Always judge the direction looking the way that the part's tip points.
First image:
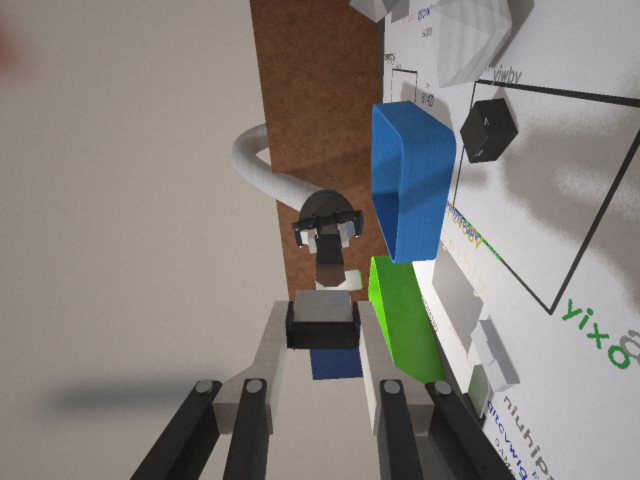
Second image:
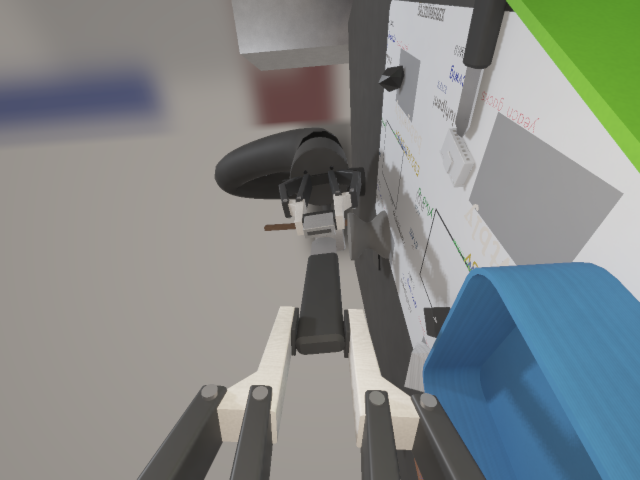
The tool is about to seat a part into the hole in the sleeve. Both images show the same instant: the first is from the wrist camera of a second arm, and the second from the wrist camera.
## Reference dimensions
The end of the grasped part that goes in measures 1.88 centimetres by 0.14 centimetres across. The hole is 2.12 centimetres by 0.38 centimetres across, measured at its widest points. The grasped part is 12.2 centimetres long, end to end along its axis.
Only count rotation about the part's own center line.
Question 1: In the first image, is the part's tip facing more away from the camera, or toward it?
Toward
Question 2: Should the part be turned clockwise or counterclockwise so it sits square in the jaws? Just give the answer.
Clockwise
